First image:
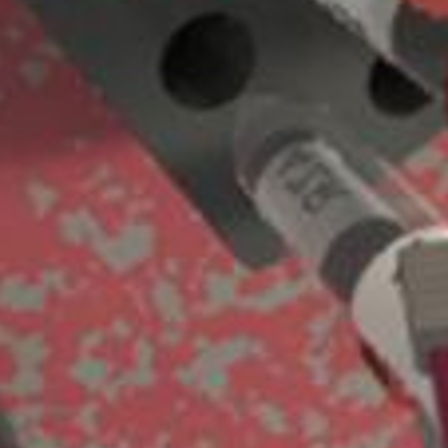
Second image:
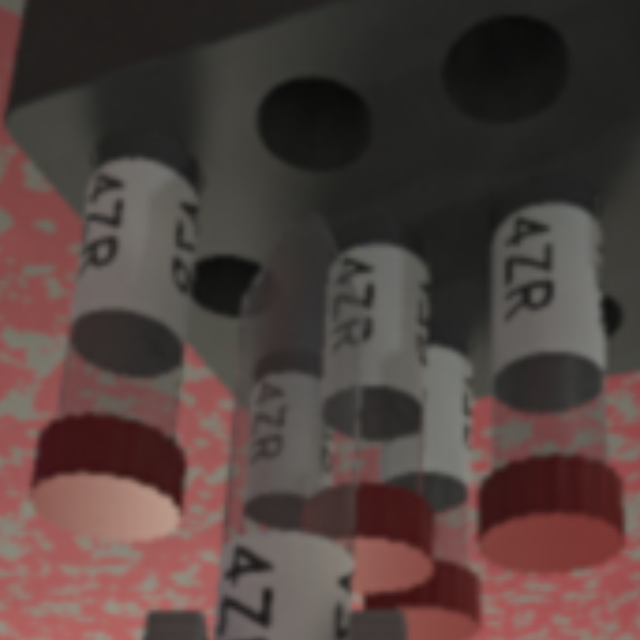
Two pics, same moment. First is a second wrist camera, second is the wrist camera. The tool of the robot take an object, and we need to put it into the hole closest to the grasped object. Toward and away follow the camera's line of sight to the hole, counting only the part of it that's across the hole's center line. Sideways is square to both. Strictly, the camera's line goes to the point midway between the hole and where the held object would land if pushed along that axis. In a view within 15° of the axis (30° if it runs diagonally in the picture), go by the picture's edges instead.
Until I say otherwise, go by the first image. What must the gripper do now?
It's lined up and straight, so push it straight in.
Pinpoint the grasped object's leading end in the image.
(247, 106)
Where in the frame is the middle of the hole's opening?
(208, 63)
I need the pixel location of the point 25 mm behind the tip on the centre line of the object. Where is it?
(307, 171)
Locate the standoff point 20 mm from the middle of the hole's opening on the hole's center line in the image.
(249, 107)
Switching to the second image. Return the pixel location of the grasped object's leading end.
(309, 221)
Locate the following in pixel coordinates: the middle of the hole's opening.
(315, 126)
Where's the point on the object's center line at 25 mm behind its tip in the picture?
(300, 354)
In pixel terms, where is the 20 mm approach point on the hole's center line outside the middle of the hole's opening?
(308, 224)
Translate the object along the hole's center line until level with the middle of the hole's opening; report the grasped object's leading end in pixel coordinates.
(315, 125)
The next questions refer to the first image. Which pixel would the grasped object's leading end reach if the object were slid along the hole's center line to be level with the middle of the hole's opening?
(207, 62)
